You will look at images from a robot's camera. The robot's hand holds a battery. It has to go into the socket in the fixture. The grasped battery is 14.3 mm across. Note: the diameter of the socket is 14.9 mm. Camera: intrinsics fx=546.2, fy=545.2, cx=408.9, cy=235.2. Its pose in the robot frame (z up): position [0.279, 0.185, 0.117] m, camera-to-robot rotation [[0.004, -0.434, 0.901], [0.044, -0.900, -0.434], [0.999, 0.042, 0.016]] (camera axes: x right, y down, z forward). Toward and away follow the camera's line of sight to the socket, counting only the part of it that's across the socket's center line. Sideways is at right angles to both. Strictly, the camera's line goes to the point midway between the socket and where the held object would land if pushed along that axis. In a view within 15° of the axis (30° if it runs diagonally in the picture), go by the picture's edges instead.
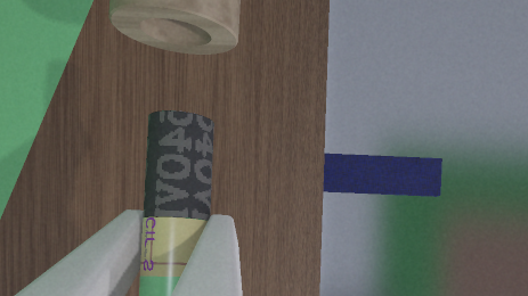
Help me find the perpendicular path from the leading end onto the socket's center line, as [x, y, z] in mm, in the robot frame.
[-6.0, 3.2, 0.3]

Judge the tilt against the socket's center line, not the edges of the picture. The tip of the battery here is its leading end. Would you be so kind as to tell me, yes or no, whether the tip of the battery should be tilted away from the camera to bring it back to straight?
No

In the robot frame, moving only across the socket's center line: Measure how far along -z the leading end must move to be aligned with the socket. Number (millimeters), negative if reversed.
-0.3

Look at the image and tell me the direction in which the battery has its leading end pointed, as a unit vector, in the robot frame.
[0.50, 0.87, -0.02]

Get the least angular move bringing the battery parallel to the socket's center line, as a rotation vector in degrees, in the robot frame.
[1, -1, 2]

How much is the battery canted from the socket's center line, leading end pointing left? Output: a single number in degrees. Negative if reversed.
1

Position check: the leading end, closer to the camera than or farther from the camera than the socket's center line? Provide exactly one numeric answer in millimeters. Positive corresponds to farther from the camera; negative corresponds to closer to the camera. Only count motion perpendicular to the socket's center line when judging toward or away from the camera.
6.4

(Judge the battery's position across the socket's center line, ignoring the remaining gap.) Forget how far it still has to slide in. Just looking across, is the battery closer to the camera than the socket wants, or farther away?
farther away
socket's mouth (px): x=176, y=32
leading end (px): x=182, y=118
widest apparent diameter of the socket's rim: 73 px
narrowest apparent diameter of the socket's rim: 24 px
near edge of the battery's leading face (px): x=182, y=110
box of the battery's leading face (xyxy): [148, 109, 214, 126]
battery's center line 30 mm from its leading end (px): x=175, y=245
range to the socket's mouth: 14.1 cm
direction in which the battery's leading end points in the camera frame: [0.02, -1.00, 0.07]
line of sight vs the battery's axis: 75°

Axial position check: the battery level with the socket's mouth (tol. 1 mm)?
no
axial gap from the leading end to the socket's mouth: 17.7 mm
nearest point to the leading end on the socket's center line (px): x=171, y=110
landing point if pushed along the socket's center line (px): x=186, y=44
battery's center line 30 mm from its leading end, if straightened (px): x=174, y=245
